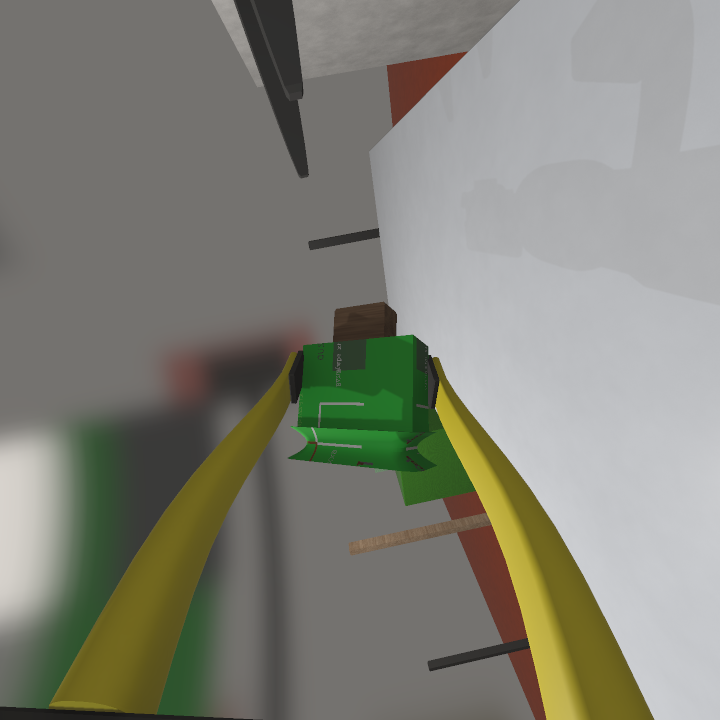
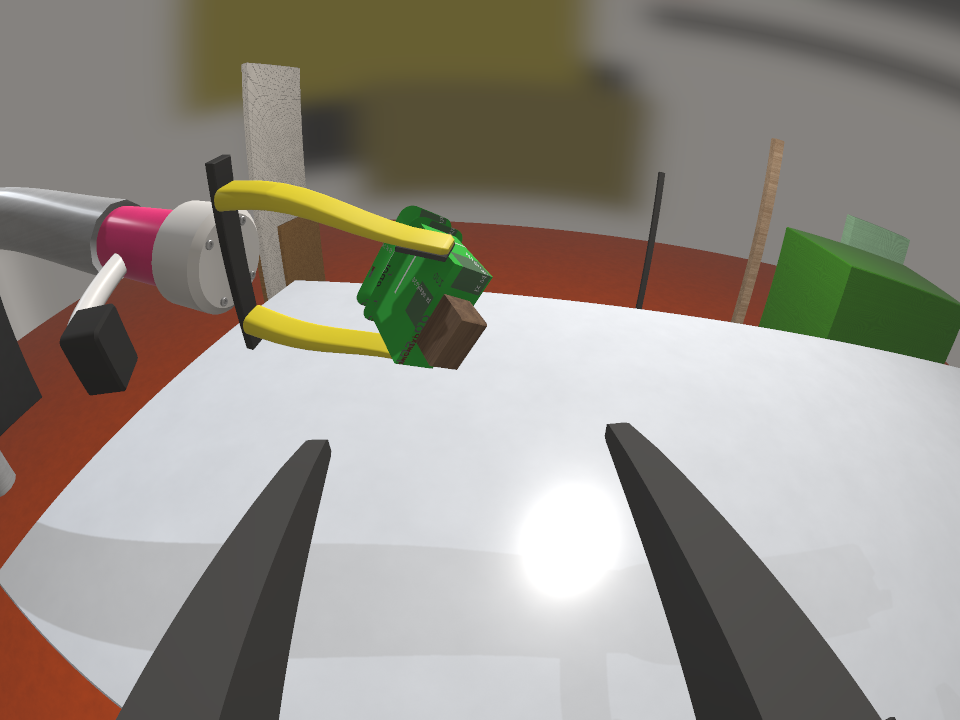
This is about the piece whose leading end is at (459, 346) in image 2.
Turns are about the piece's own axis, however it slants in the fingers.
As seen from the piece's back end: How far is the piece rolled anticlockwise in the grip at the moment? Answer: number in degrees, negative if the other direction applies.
27
